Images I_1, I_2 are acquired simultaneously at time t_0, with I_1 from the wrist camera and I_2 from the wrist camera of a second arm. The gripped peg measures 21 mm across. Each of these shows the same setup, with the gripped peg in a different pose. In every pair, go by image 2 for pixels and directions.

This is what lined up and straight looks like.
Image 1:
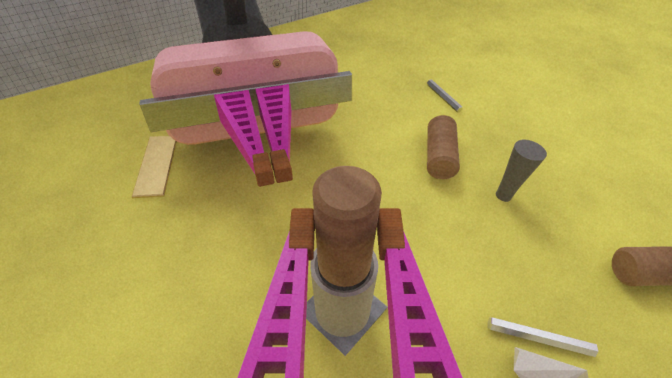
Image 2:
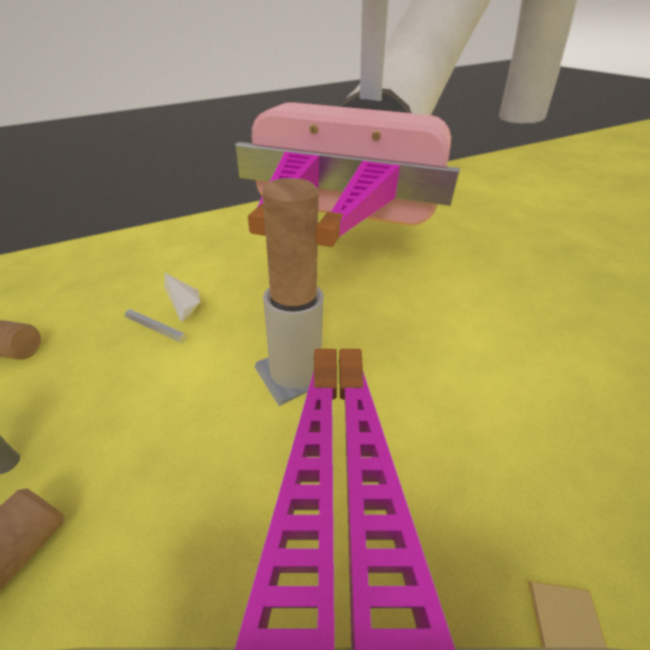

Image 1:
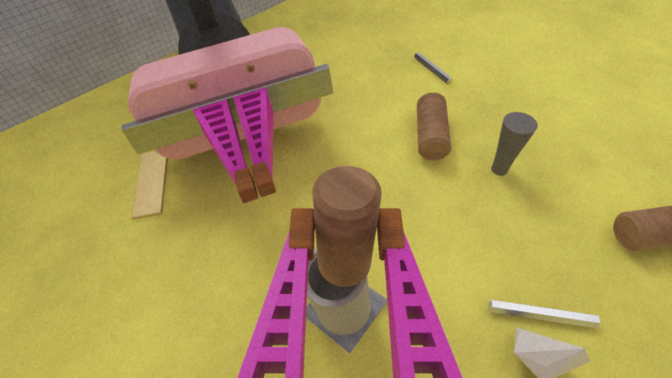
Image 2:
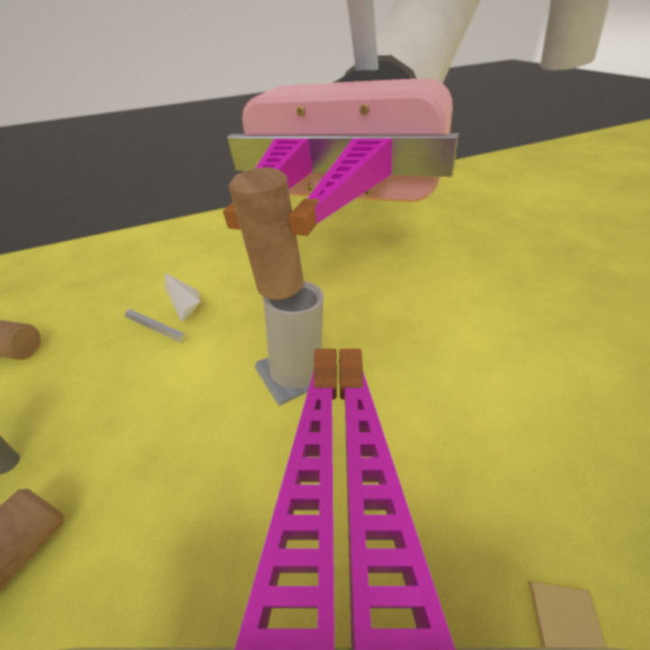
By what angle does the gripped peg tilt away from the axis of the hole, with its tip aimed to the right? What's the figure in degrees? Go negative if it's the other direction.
8
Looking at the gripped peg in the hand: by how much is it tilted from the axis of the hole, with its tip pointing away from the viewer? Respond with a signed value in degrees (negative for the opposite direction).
2
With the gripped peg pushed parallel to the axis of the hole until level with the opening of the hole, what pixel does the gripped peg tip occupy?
(281, 295)
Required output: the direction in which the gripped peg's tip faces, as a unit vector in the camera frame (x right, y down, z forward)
[0.10, 0.74, 0.67]
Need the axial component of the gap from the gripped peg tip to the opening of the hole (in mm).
4

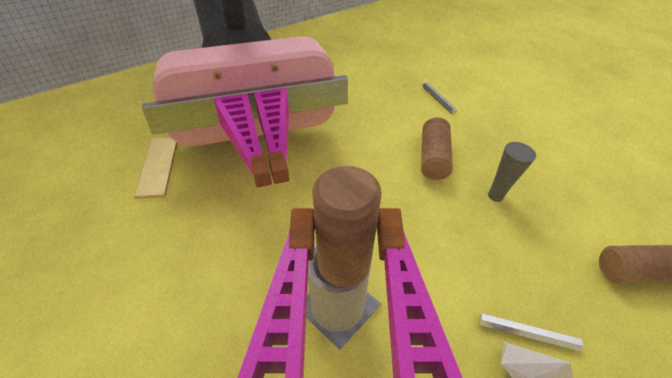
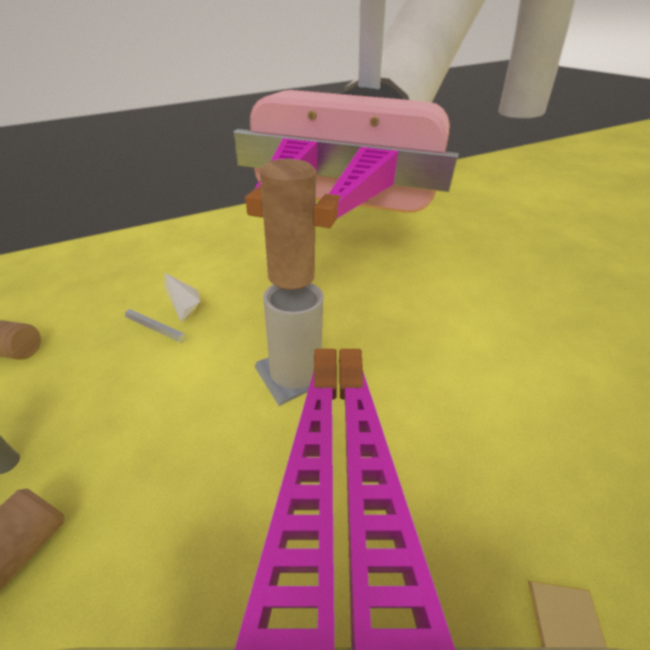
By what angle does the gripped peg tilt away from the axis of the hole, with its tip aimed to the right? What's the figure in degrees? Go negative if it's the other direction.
0
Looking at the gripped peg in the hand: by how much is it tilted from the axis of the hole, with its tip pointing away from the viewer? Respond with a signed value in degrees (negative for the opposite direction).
0
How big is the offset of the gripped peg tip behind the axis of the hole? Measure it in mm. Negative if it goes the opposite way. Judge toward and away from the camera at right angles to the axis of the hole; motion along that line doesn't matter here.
5
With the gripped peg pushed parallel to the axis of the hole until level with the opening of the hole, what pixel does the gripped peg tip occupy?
(291, 290)
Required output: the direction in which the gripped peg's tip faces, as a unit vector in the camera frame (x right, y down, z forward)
[-0.04, 0.77, 0.64]
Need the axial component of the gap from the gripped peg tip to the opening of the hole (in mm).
6

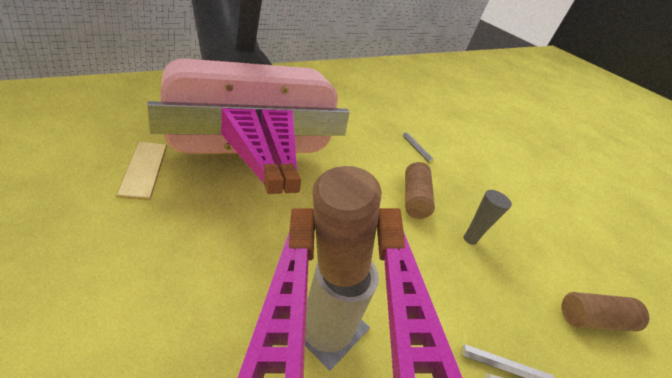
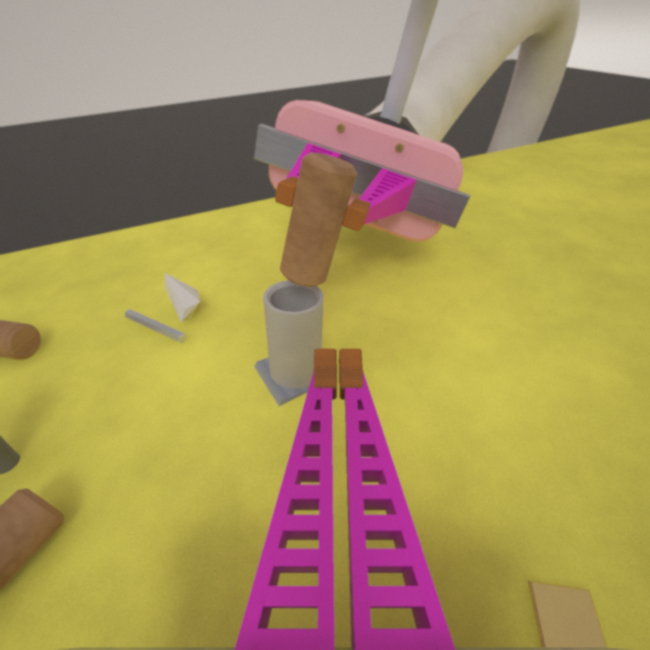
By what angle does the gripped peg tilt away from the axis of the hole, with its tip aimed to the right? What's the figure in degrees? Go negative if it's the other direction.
-13
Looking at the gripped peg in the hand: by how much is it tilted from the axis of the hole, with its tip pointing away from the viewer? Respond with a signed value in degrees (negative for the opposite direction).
-4
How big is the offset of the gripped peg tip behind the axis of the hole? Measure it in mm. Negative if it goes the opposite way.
1
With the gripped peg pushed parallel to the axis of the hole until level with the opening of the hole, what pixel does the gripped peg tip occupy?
(302, 294)
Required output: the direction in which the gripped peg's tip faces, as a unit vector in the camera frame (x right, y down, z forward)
[-0.26, 0.79, 0.55]
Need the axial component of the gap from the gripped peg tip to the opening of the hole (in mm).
9

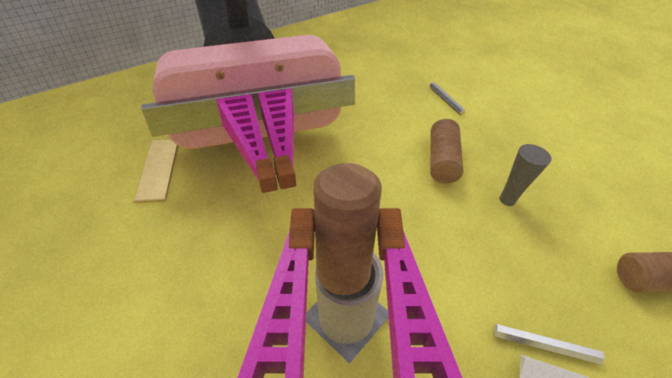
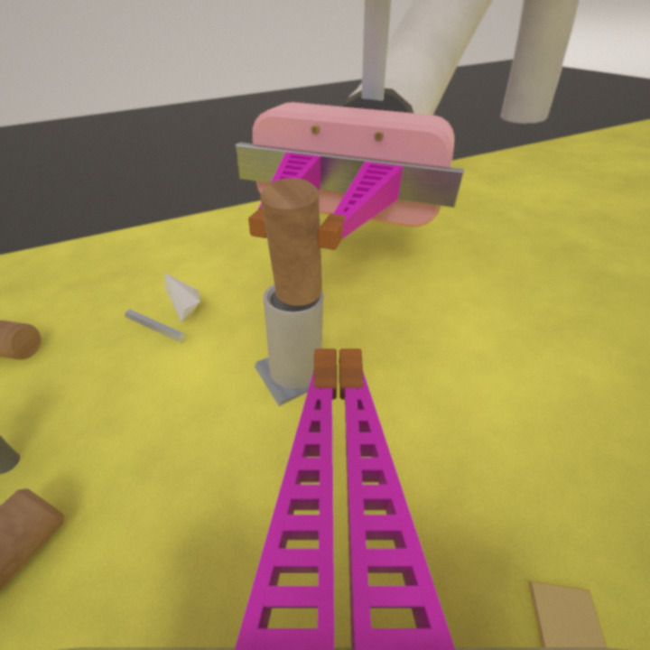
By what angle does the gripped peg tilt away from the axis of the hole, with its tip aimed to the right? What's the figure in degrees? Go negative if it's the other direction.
4
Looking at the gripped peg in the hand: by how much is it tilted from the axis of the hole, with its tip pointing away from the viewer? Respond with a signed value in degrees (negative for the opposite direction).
7
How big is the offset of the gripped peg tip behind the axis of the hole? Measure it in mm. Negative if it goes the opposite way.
0
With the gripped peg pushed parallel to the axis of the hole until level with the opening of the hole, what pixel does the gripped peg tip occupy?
(299, 295)
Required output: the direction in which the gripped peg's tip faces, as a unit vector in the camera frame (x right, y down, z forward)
[0.02, 0.68, 0.73]
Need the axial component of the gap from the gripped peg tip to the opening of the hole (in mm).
1
